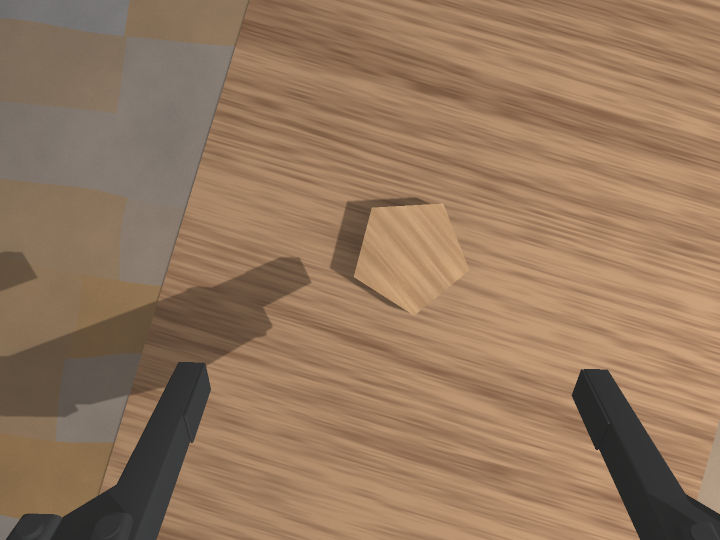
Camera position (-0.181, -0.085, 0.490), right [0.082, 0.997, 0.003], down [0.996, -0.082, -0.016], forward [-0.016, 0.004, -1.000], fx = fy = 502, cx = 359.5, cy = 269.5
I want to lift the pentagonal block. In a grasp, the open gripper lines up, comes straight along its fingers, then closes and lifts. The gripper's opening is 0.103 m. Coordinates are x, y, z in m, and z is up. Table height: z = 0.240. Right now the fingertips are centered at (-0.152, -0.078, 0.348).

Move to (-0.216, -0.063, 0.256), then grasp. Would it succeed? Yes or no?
No

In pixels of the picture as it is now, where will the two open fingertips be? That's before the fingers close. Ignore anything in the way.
(288, 197) and (509, 201)
